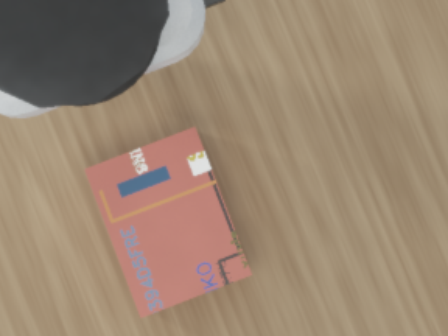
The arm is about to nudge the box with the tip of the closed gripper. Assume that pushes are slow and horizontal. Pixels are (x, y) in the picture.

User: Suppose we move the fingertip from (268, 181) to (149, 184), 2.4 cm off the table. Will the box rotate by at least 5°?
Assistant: Yes.

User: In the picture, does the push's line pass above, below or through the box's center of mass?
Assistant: Above it

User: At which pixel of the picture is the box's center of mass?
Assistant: (169, 221)

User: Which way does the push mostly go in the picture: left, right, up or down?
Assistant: left
